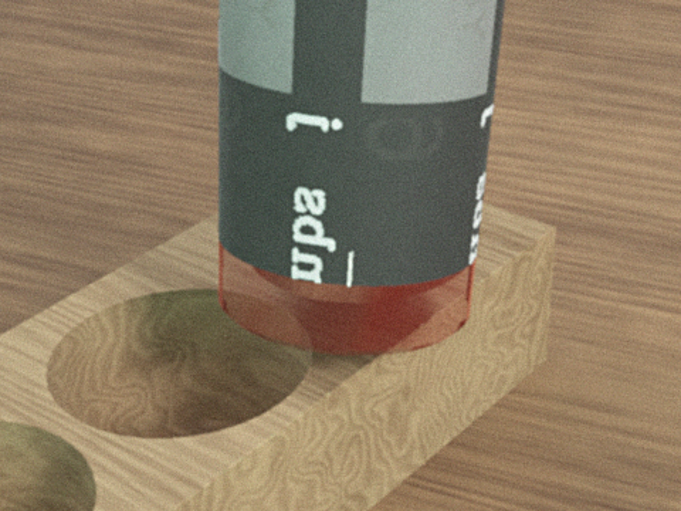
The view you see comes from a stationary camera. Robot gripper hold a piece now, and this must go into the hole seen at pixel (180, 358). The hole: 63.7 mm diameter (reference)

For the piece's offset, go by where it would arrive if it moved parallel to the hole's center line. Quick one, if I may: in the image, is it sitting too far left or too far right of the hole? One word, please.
right
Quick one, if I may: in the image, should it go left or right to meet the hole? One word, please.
left
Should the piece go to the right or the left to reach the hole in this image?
The left
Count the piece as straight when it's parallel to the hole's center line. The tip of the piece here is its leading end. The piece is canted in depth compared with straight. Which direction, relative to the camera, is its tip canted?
Toward the camera
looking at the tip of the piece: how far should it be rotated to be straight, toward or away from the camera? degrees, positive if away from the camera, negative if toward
+10°
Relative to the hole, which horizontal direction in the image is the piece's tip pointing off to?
Left
